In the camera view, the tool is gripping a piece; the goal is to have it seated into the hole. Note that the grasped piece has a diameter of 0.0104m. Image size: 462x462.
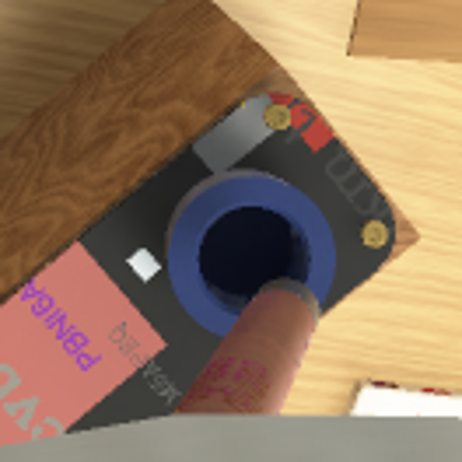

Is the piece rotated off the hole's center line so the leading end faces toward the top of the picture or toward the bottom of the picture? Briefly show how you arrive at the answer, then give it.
Leading end at (285, 312)
50 mm back along its center line: (243, 387)
If it were straight, that would be at (321, 366)
The difference has a component of 22.0 px toward the bottom of the picture
At about 8.35 px/mm, that's 22.0 / 8.35 = 2.6 mm
Its tail end leans asin(2.6 / 50) = 3° that way, so its leading end points toward the top of the picture
Answer: up

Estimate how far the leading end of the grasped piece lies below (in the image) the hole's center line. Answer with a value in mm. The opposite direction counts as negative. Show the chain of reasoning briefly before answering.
Leading end at (285, 312), hole at (252, 259)
Gap along the axis ≈ 11.9 mm
Pushed straight in, it lands at (278, 302)
Its miss has a component of 42.8 px toward the bottom of the picture
Scale that way ≈ 6.4 px/mm
Offset = 42.8 / 6.4 = 6.7 mm
Answer: 6.7

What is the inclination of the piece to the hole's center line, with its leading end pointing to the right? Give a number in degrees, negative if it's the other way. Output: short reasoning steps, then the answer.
Leading end at (285, 312)
50 mm back along its center line: (243, 387)
If it were straight, that would be at (321, 366)
The difference has a component of 76.6 px to the left
At about 8.47 px/mm, that's 76.6 / 8.47 = 9.0 mm
Its tail end leans asin(9.0 / 50) = 10° that way, so its leading end points to the right
Answer: 10

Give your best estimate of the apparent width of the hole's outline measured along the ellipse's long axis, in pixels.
107

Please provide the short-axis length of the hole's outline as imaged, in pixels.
105

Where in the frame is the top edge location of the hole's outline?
(252, 206)

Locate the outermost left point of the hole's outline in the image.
(198, 259)

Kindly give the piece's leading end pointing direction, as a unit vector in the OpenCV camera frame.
[0.14, -0.36, 0.92]

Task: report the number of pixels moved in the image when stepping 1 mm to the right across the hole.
6.5

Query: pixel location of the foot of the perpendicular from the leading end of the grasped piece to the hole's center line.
(257, 267)
